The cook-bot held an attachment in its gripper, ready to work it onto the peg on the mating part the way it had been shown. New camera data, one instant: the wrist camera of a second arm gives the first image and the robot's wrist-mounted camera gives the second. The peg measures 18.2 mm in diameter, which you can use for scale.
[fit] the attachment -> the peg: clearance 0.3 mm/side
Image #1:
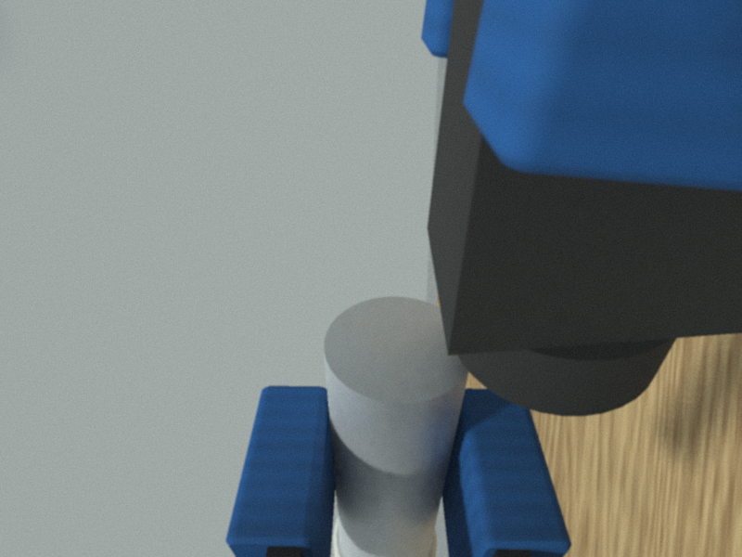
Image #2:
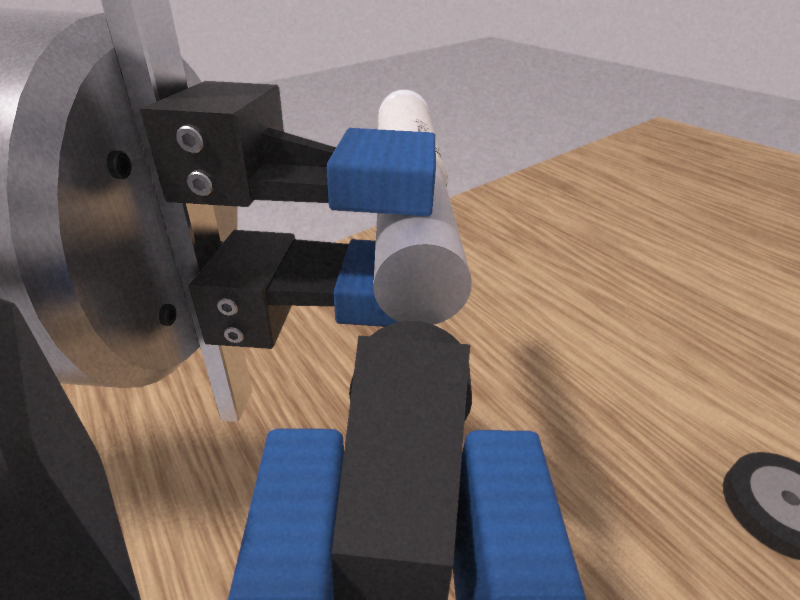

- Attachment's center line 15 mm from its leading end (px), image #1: (572, 225)
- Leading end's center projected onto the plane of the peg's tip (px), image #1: (540, 349)
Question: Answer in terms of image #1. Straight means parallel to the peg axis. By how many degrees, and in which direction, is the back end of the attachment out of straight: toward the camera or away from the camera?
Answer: 8°, toward the camera
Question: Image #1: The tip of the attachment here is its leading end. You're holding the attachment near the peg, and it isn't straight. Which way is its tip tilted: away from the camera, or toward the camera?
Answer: away
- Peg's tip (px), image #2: (422, 287)
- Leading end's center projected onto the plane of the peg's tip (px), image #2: (412, 357)
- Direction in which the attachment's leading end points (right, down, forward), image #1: [0.13, 0.73, 0.67]
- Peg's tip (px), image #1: (397, 342)
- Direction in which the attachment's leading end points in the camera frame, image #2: [0.08, -0.46, 0.88]
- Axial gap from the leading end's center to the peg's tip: 3.4 mm
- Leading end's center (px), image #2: (413, 368)
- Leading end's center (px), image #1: (547, 329)
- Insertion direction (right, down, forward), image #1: [-0.01, 0.80, 0.60]
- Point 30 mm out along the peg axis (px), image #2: (436, 414)
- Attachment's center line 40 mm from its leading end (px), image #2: (393, 560)
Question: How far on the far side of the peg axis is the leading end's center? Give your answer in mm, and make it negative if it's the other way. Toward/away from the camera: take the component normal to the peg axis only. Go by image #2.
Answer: 17.1
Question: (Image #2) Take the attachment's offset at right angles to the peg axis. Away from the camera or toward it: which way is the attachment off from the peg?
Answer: away
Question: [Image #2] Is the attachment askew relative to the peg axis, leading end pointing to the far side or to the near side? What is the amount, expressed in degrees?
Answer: Far side, 8°
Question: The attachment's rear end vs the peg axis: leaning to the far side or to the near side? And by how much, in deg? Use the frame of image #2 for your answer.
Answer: Near side, 8°
